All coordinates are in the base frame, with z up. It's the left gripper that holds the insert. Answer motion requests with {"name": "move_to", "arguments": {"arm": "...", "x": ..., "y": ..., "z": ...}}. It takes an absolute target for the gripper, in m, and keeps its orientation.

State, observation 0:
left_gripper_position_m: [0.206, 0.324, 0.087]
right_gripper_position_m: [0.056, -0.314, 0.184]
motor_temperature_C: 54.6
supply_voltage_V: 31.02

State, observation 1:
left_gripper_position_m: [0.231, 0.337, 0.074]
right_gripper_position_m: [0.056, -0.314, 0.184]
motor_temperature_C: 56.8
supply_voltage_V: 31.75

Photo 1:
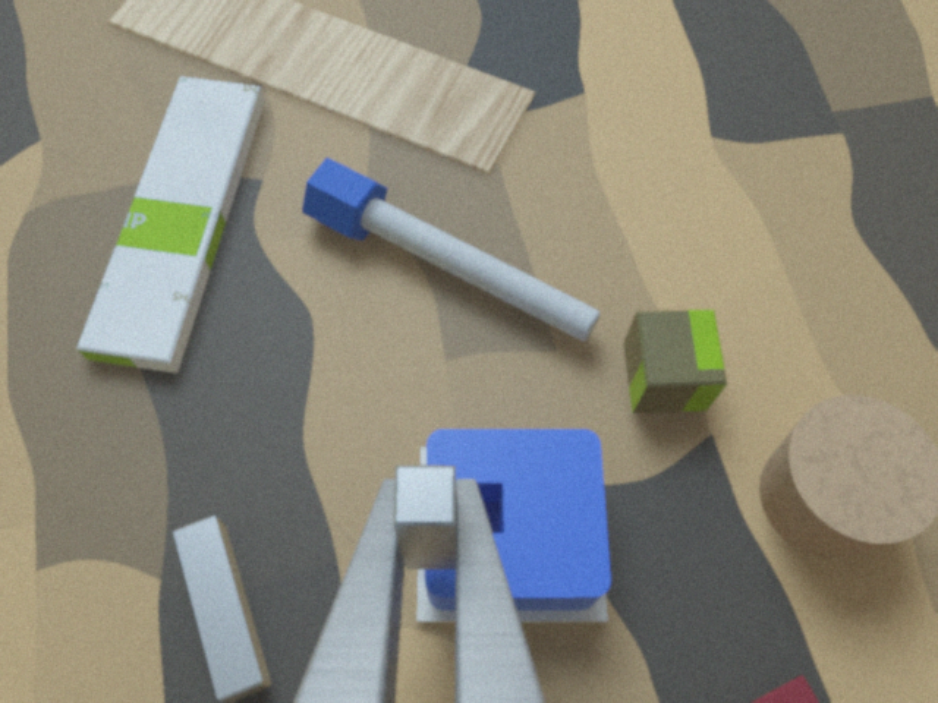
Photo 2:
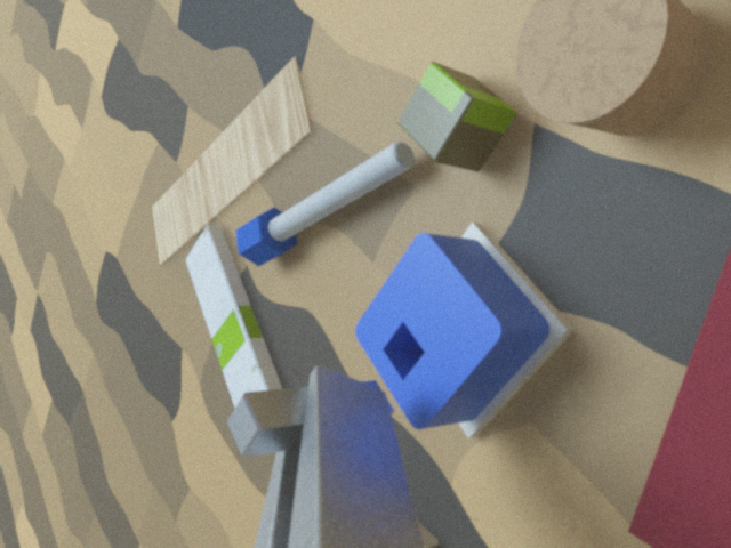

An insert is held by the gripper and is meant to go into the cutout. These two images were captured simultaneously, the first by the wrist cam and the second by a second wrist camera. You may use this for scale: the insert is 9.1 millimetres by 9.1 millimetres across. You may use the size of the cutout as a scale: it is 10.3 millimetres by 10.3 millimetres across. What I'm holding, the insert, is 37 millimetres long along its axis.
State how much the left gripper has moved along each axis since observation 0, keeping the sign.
[0.025, 0.013, -0.013]

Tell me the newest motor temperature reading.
56.8 C
